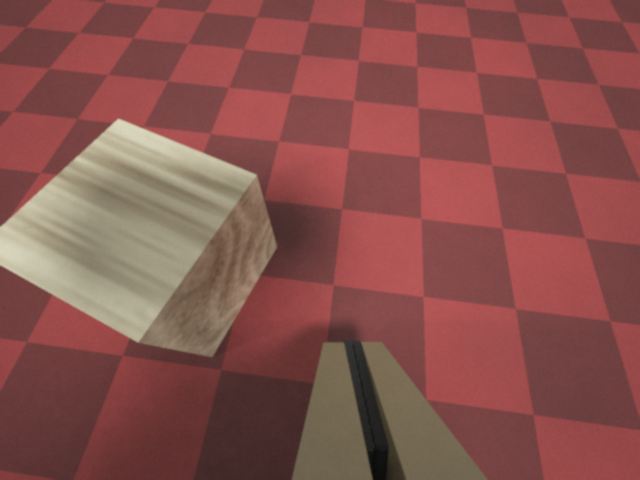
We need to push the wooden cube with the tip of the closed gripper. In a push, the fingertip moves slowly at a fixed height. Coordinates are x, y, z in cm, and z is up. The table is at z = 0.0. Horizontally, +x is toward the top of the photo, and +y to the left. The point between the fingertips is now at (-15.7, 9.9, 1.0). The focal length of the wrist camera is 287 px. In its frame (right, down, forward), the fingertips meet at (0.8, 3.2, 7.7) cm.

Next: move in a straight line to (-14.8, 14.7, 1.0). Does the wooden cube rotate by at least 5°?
Yes

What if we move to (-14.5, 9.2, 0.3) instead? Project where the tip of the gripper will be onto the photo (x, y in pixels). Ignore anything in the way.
(367, 316)
